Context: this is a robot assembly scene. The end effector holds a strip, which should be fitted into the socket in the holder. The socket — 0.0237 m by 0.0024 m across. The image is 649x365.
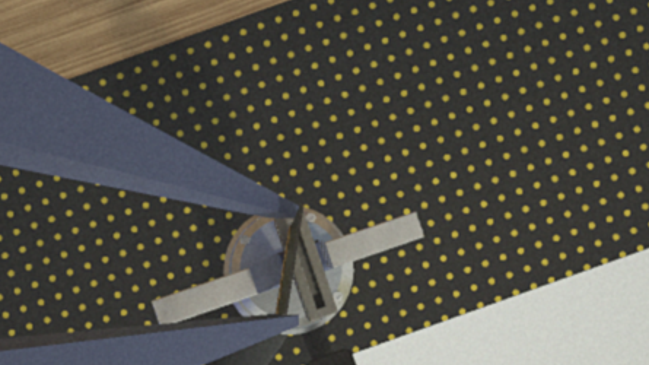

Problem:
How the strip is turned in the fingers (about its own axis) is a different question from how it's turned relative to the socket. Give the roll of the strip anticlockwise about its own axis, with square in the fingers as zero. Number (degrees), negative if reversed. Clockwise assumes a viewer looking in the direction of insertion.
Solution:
-8
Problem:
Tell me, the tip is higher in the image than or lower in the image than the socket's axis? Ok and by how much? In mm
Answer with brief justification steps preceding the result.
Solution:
Tip at (283, 274), socket at (306, 264)
Gap along the axis ≈ 1.2 mm
Pushed straight in, it lands at (283, 274)
Its miss has a component of 9.7 px toward the bottom of the picture
Scale that way ≈ 3.83 px/mm
Offset = 9.7 / 3.83 = 2.5 mm
Answer: 2.5 mm lower
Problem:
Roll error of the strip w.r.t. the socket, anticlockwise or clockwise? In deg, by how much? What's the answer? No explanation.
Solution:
28° clockwise
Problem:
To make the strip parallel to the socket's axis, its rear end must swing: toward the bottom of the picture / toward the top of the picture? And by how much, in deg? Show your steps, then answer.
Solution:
Tip at (283, 274)
30 mm back along its center line: (291, 261)
If it were straight, that would be at (284, 272)
The difference has a component of 11.7 px toward the top of the picture
At about 4.79 px/mm, that's 11.7 / 4.79 = 2.4 mm
Its rear end leans asin(2.4 / 30) = 5° that way, so its tip points toward the bottom of the picture
Answer: 5° down
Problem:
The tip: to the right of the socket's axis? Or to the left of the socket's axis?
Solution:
Left
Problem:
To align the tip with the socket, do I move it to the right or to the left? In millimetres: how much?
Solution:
6.0 mm right
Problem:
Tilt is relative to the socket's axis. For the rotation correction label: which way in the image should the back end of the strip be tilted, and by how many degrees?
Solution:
Left, 3°
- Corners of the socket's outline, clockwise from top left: (287, 223), (296, 220), (325, 305), (316, 308)
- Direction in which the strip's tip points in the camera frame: [-0.16, 0.12, 0.98]
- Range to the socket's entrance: 15.6 cm
